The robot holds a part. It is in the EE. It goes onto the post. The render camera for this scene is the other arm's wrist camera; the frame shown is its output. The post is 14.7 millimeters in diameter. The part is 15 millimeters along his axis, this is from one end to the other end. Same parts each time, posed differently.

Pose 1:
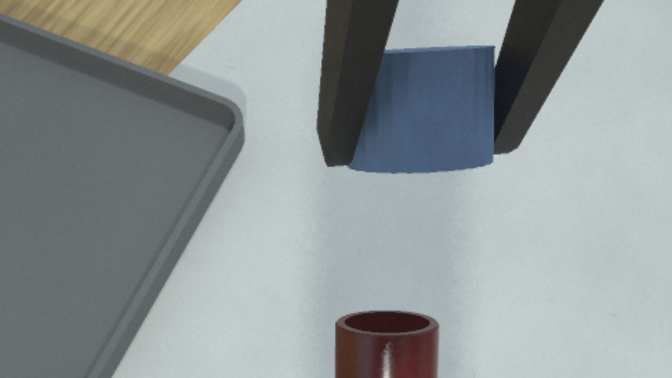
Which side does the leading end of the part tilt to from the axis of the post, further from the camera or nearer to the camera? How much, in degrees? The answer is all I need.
0.6 deg further
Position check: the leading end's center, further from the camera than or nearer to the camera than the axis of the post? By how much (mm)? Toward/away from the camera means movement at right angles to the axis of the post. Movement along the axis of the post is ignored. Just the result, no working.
1.5 mm nearer
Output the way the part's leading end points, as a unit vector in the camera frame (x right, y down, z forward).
[0.05, 0.96, 0.29]

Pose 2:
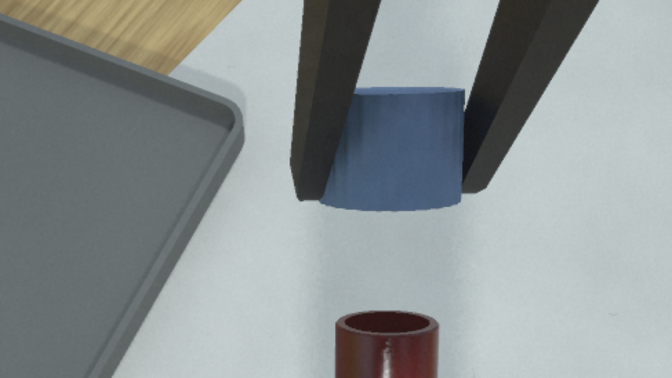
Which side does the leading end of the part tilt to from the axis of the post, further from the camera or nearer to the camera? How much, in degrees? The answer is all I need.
0.0 deg
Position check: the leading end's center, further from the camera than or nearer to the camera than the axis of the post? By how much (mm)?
0.0 mm
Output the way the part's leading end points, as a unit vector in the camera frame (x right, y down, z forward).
[0.02, 0.96, 0.28]

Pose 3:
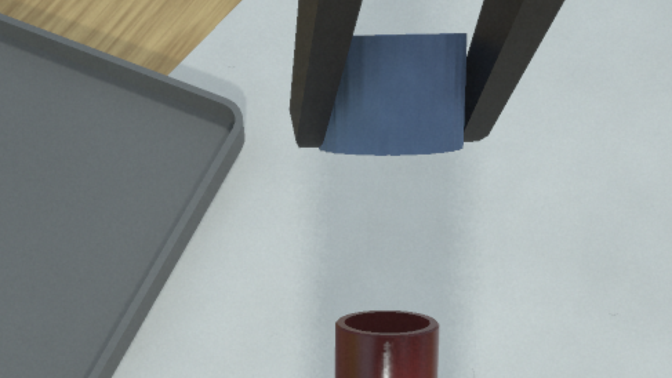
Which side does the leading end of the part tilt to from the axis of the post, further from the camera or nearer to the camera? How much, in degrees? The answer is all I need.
0.0 deg
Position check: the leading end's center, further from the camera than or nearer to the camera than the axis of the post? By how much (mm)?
0.0 mm
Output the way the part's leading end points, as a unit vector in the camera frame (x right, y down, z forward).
[0.02, 0.96, 0.28]
